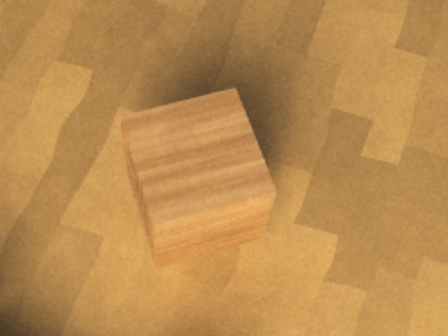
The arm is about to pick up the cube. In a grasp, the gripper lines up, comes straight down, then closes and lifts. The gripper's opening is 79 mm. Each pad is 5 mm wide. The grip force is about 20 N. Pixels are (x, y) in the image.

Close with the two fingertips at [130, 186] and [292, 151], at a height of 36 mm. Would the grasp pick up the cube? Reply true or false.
true
